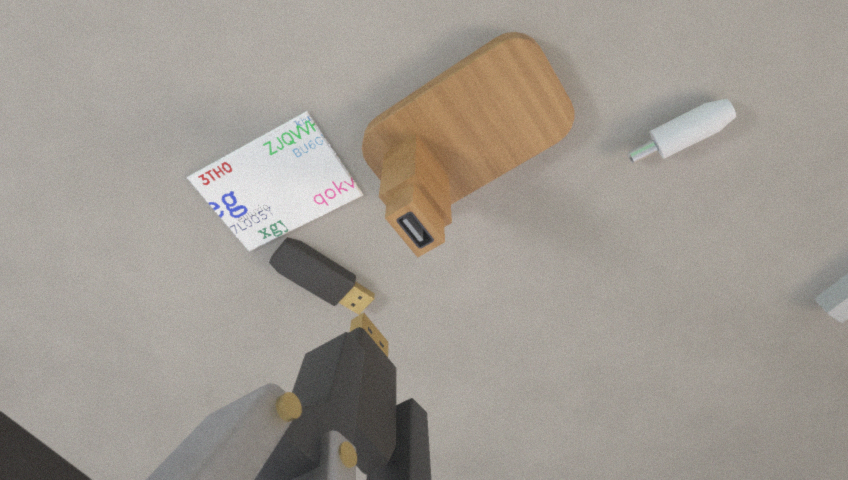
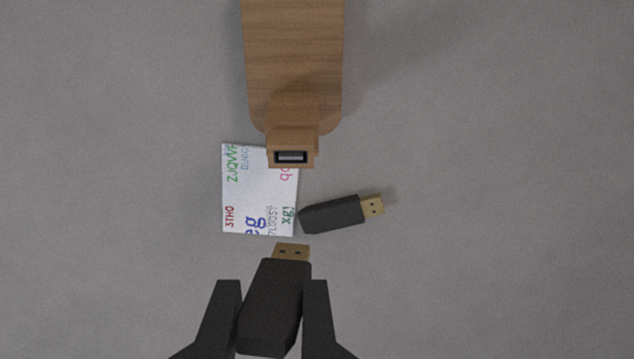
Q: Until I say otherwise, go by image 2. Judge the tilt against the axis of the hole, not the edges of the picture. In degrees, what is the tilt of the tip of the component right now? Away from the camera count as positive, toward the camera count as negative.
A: +7.3°

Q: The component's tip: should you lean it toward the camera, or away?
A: toward

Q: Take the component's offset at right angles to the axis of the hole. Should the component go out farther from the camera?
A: No

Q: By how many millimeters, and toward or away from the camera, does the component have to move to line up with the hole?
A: 16 mm toward the camera.

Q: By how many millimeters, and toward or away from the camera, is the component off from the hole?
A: 16 mm away from the camera.

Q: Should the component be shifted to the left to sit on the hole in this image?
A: Yes

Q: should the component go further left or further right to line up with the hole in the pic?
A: further left

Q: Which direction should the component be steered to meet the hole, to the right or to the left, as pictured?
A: It should be steered to the left.

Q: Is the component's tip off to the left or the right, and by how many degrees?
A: The right, 8.7°

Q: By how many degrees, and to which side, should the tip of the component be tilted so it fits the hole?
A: 8.7° to the left

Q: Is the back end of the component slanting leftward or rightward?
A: It slants leftward.
